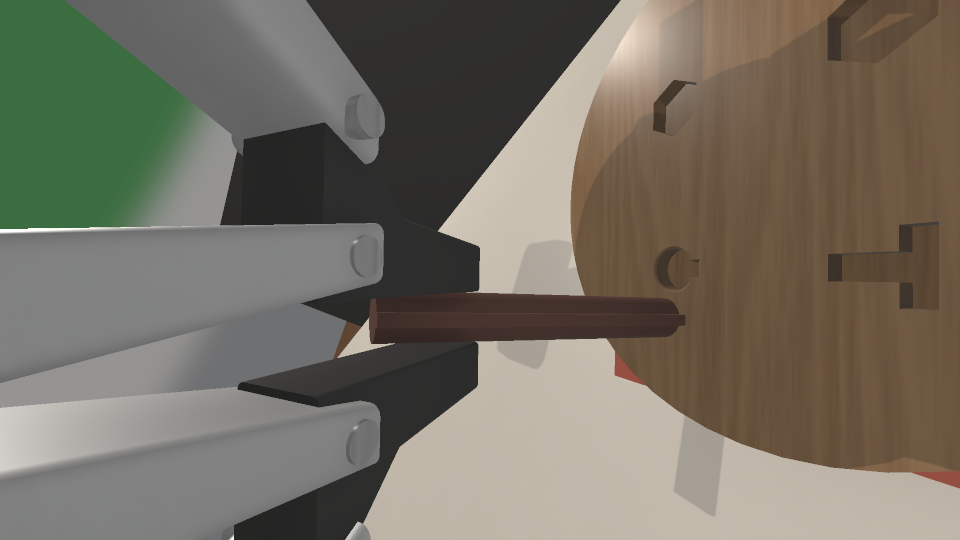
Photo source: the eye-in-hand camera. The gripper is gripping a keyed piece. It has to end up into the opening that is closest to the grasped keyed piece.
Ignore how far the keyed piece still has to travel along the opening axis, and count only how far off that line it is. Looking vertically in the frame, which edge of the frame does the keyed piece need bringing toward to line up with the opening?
The top edge
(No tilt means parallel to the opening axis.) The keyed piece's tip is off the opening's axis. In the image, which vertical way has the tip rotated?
Down
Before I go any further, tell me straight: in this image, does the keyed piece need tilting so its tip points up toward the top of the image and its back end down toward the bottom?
Yes
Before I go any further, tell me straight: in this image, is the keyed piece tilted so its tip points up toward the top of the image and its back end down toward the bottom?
No
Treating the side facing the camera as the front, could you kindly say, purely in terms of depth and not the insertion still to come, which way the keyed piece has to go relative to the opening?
Toward the back
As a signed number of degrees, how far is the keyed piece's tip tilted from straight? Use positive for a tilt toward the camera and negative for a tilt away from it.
+2°
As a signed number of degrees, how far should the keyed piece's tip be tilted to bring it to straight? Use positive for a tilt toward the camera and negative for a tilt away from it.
-2°
